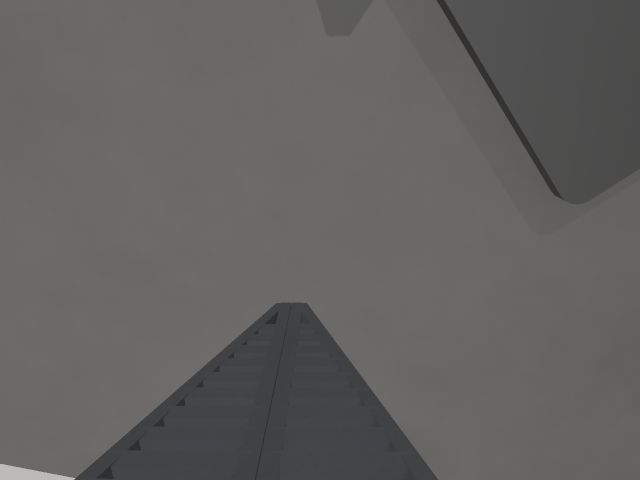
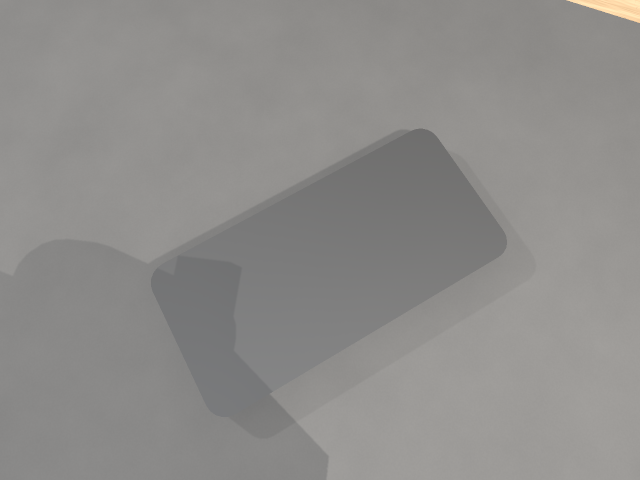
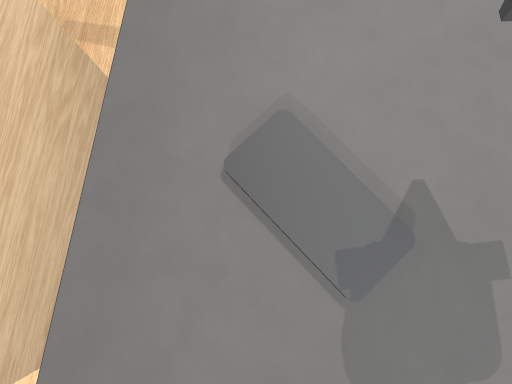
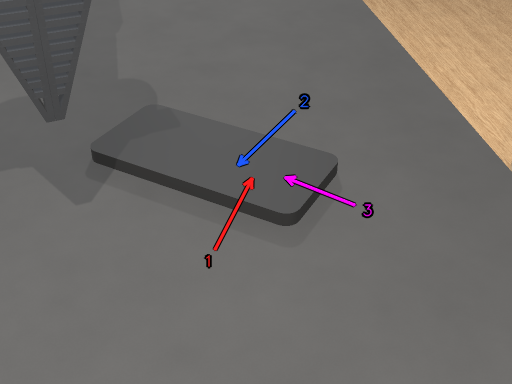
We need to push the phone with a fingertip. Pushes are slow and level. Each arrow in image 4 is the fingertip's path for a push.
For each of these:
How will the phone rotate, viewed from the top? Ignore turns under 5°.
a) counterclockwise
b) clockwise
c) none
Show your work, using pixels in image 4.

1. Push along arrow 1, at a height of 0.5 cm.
Center of mass: [212, 158]
Path: [215, 249] to [251, 179]
Looking along the push, its line passes 3.4 cm right of the center of mass.
Pushing on the right turns it counterclockwise.
Answer: a
